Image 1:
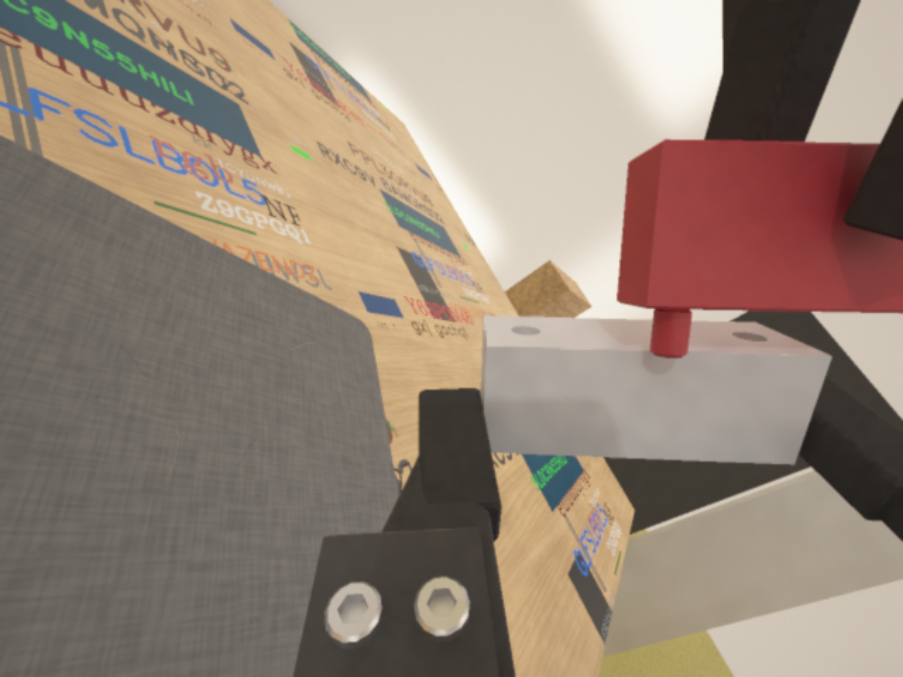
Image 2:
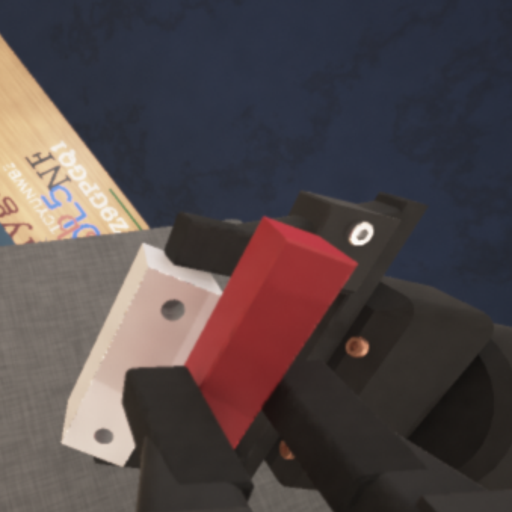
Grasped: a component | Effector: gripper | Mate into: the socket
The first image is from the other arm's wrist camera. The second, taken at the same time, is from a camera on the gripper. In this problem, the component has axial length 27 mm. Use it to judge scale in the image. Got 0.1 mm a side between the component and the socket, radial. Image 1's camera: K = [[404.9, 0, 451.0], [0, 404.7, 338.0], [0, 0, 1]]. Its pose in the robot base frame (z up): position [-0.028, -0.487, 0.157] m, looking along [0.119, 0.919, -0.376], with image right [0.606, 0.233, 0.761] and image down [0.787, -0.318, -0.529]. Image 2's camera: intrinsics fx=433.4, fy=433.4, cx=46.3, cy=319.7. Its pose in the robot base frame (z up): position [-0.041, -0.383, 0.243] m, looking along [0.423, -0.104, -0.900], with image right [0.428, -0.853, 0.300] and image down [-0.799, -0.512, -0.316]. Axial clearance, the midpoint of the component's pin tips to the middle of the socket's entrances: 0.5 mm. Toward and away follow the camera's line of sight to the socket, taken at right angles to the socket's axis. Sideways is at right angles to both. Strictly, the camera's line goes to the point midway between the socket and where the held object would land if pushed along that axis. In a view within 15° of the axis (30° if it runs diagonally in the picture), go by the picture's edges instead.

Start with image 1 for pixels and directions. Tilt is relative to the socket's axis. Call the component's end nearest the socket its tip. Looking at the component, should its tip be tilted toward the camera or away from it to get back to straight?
away

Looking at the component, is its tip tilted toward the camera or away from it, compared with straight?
toward

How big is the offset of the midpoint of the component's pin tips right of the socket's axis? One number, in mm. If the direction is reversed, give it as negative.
21.3

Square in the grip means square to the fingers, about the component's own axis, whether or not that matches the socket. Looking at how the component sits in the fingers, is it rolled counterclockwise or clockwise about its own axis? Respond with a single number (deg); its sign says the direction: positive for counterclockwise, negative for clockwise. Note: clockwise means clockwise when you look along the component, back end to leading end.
-18

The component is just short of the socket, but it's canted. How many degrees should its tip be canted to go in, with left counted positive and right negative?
+5°

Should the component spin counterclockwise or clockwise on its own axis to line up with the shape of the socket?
clockwise

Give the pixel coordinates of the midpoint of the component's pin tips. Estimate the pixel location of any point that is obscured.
[799, 358]

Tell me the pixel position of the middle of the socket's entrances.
[636, 333]

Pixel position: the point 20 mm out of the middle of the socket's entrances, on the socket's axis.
[658, 208]

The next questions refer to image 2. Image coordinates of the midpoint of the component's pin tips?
[220, 330]

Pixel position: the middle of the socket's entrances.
[135, 378]

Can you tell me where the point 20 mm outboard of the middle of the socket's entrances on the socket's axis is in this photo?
[140, 436]

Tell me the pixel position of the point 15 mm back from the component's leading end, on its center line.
[225, 362]

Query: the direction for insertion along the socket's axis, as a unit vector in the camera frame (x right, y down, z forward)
[0.14, -0.42, 0.90]

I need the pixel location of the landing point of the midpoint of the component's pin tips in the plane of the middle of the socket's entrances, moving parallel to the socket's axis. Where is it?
[220, 329]

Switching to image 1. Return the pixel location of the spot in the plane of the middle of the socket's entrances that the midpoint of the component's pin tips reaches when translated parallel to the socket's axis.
[798, 361]

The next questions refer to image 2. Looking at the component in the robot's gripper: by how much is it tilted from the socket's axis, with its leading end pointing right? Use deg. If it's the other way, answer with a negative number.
8

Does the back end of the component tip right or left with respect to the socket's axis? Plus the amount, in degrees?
left, 8°
